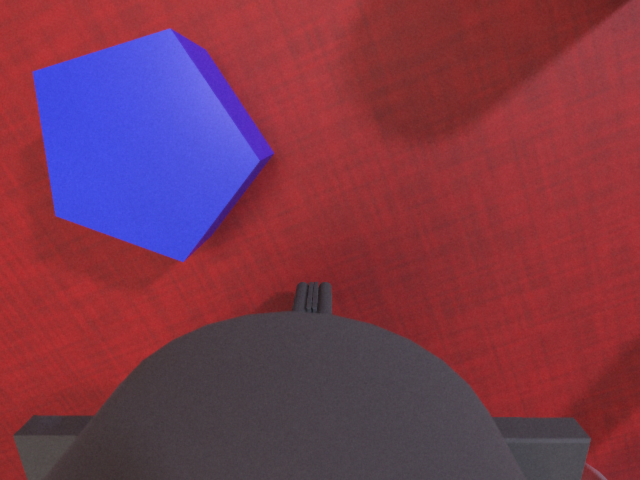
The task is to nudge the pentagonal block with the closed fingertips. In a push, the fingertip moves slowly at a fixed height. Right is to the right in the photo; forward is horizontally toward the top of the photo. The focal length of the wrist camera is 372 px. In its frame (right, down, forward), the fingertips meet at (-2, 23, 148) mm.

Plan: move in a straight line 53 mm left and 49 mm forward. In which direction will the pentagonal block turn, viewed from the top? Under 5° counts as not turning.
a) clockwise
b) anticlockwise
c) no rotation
a
